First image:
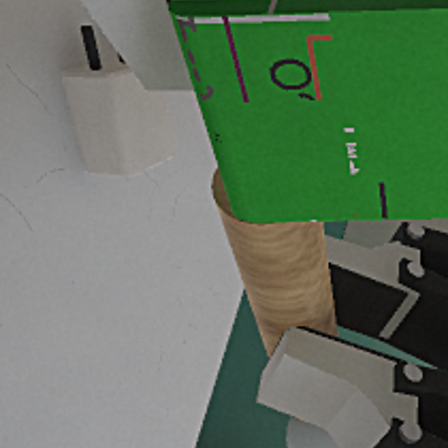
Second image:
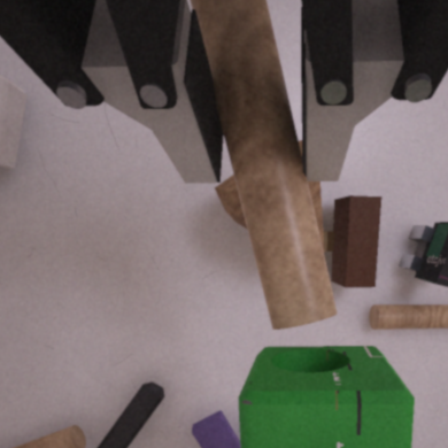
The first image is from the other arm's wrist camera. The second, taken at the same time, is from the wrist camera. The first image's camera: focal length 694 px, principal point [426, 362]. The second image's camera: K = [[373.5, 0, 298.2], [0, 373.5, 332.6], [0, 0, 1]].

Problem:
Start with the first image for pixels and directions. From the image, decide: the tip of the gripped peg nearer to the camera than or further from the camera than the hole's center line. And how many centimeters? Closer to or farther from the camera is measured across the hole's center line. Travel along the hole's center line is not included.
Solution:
further, 0.45 cm

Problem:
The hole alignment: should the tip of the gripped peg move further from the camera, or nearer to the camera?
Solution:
nearer

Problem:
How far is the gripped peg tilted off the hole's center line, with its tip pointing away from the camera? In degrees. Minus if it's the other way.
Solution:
-14

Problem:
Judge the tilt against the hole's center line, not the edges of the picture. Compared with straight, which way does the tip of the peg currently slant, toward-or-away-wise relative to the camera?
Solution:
Toward the camera

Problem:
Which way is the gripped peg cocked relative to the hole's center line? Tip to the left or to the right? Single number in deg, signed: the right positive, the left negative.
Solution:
2

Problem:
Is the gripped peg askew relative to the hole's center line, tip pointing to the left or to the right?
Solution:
right
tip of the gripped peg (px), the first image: [264, 182]
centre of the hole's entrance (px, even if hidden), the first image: [338, 151]
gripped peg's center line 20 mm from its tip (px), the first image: [280, 250]
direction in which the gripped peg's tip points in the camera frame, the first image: [0.05, -0.44, -0.90]
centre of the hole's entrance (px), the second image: [310, 359]
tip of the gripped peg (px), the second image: [304, 320]
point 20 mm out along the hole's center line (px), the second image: [310, 273]
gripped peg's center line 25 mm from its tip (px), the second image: [282, 227]
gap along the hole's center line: 0.66 cm
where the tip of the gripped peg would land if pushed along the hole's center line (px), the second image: [305, 344]
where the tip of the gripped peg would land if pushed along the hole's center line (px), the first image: [256, 149]

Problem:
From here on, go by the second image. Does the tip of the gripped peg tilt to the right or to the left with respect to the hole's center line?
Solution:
right

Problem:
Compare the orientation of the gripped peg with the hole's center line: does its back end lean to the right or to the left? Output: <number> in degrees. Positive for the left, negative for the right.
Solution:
13

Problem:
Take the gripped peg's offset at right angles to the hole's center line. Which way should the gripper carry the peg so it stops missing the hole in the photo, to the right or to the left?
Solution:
It should carry it to the right.
